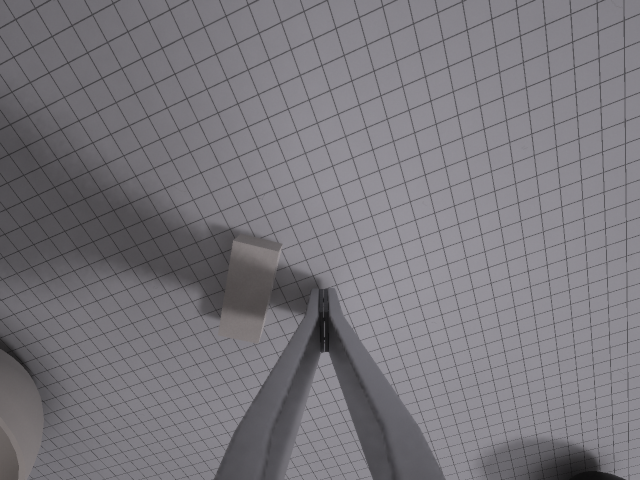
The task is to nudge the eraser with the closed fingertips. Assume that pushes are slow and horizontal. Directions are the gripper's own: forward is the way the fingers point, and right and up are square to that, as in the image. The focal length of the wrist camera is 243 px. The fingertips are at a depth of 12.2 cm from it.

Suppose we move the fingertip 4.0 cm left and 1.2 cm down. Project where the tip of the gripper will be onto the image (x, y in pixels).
(246, 328)

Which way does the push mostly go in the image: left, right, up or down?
left

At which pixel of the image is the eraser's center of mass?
(249, 290)

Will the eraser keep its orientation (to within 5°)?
No
